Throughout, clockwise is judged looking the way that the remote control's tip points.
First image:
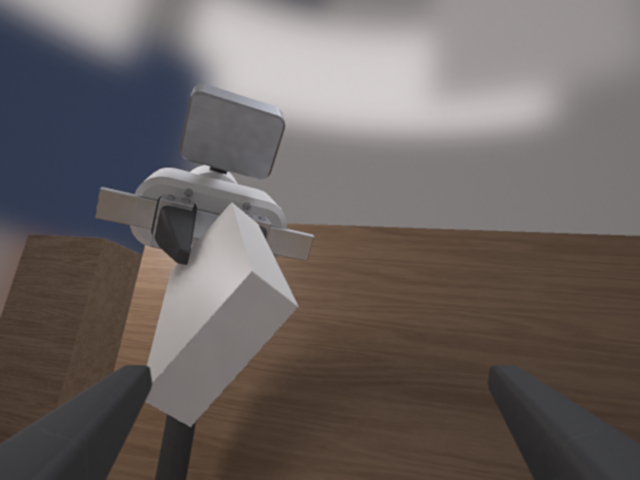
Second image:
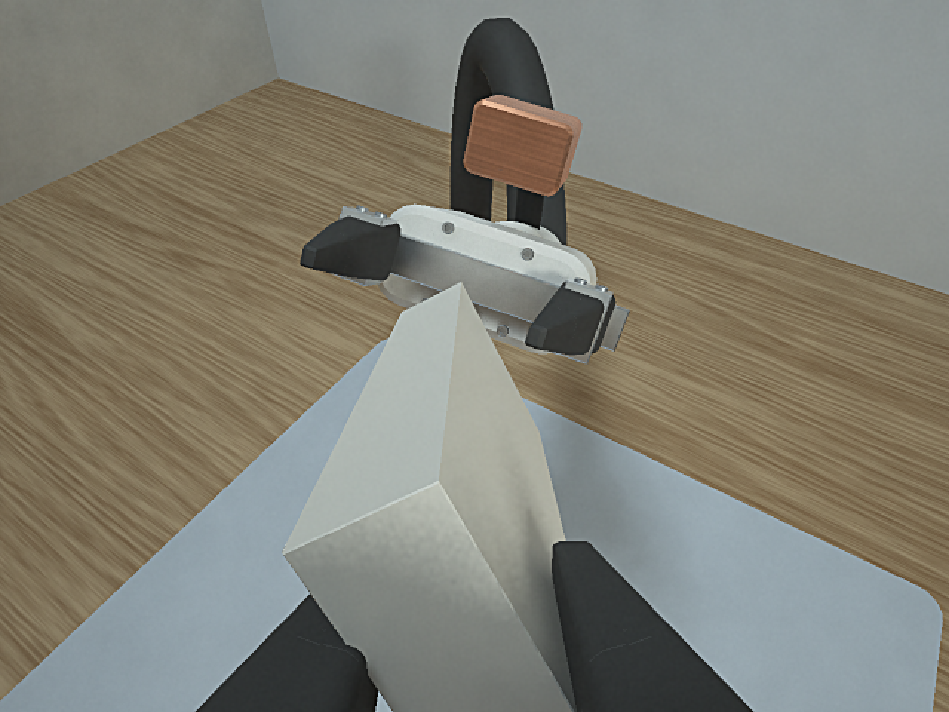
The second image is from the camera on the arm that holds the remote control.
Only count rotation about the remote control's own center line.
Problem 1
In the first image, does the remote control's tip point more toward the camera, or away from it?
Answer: toward
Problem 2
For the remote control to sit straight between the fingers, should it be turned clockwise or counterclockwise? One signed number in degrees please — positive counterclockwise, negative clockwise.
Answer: -27
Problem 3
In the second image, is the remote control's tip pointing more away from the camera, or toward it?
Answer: away
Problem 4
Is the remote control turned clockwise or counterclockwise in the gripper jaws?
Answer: counterclockwise
